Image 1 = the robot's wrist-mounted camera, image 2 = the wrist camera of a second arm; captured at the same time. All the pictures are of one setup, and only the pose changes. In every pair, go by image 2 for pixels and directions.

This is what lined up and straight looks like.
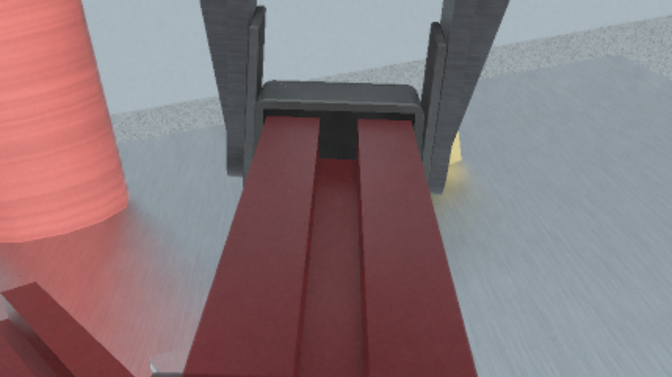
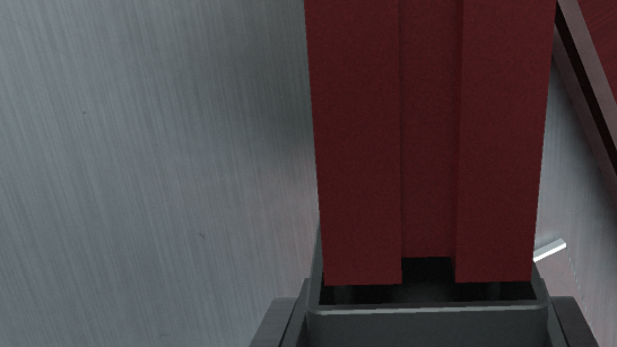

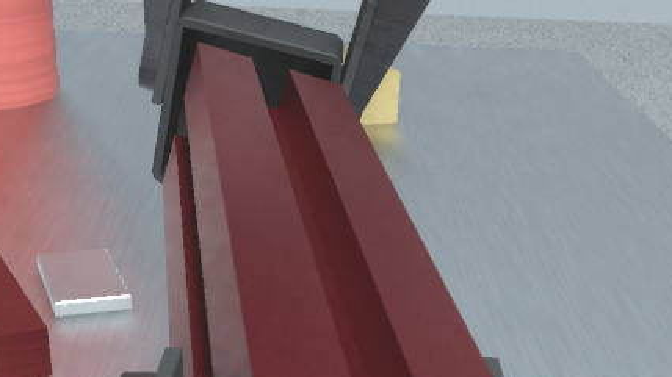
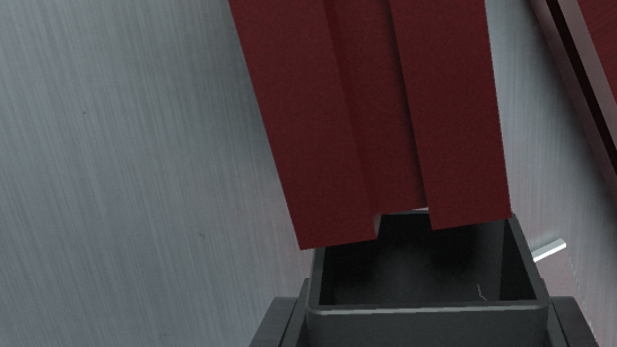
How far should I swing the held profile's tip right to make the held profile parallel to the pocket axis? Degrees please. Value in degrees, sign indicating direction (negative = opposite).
-10
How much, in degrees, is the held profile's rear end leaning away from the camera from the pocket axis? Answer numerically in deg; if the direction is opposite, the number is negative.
1
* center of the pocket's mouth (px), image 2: (422, 253)
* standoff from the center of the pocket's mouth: 0.0105 m

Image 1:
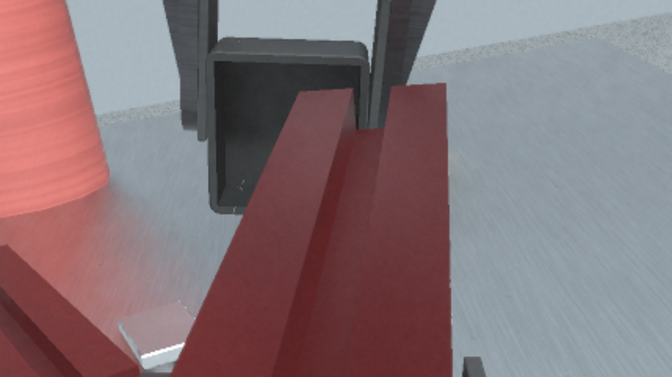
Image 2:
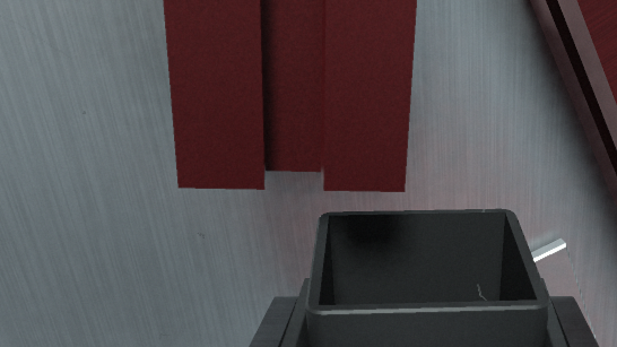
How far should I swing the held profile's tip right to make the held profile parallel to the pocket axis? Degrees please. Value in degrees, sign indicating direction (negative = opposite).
4
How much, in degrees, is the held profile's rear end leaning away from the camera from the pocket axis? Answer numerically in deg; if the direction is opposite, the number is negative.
4
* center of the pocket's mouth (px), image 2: (422, 253)
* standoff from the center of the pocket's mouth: 0.0162 m

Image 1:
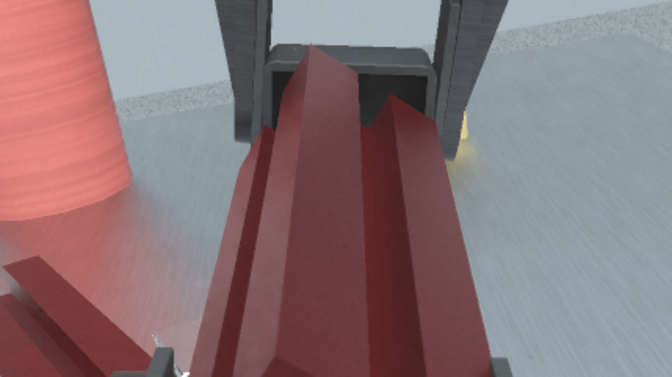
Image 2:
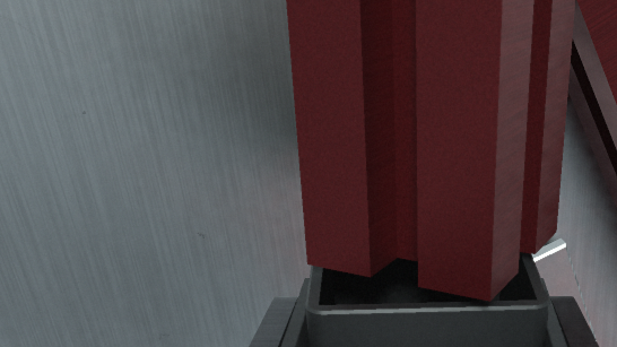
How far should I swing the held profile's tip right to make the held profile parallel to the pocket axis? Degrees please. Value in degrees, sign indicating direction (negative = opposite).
-1
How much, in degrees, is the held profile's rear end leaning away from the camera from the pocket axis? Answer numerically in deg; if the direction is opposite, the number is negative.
5
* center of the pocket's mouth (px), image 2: (422, 253)
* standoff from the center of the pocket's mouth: 0.0018 m

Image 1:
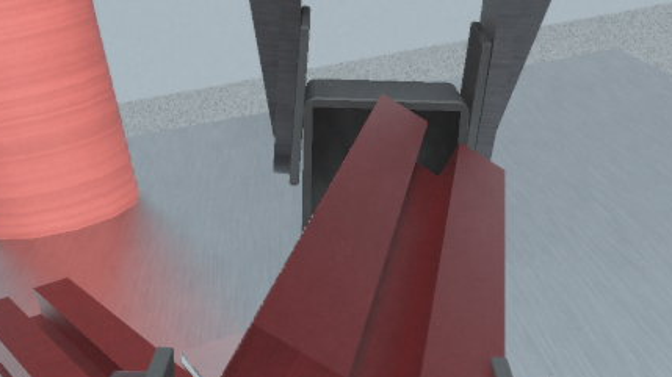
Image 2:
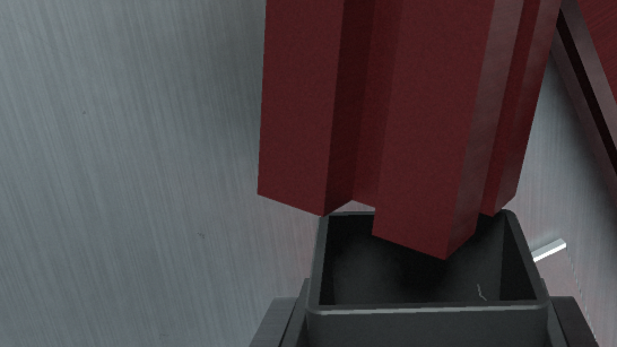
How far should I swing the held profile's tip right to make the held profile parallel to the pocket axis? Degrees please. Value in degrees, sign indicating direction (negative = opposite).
9
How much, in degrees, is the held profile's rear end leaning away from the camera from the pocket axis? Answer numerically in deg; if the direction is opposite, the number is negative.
0
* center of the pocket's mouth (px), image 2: (422, 253)
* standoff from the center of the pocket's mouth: 0.0105 m

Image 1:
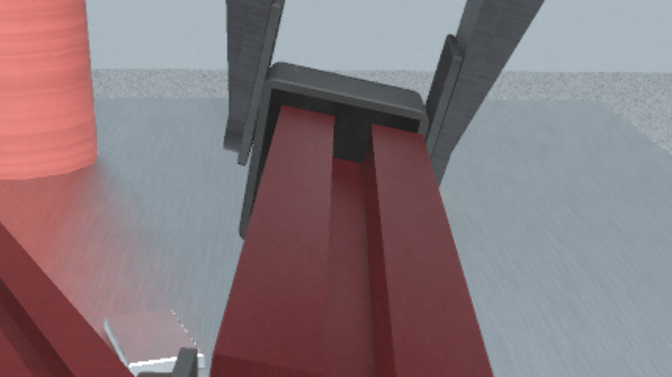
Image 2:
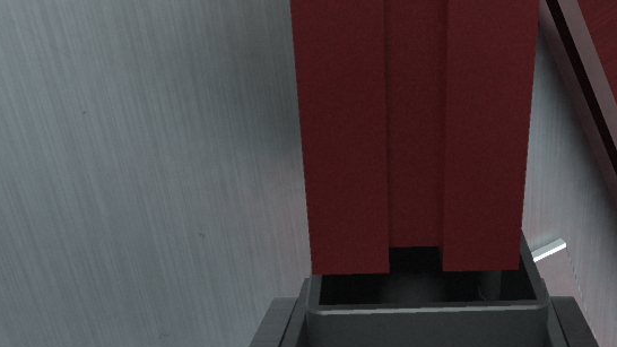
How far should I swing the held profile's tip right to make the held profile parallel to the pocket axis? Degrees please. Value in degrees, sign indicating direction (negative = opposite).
0
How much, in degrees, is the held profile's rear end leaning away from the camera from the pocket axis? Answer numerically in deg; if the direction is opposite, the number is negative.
0
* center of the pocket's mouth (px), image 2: (422, 253)
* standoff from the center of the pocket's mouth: 0.0039 m
